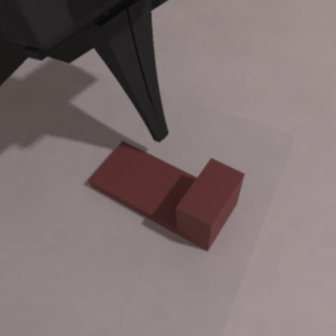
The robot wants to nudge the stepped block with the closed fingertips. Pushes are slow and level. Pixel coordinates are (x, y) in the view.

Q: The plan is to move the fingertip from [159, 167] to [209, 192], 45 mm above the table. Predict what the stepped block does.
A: It slides along with almost no turn.
